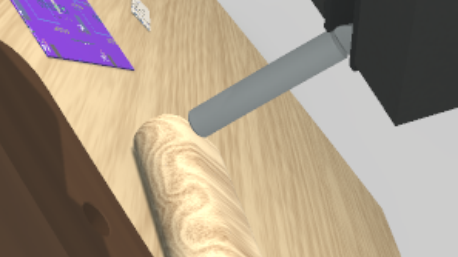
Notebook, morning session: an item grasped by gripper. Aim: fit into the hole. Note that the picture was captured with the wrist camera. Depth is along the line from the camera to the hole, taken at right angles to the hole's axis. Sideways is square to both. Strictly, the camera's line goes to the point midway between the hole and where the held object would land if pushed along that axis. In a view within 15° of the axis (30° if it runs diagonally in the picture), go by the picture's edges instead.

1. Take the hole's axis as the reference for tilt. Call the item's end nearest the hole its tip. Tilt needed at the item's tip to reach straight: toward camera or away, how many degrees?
Toward, 10°
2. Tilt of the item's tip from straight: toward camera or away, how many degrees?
Away, 10°
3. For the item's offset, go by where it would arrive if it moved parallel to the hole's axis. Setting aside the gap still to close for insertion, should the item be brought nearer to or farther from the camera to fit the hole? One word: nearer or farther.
farther
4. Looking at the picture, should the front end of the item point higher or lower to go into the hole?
lower
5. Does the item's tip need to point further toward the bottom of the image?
Yes
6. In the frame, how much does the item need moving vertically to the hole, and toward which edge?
2 mm, toward the bottom edge
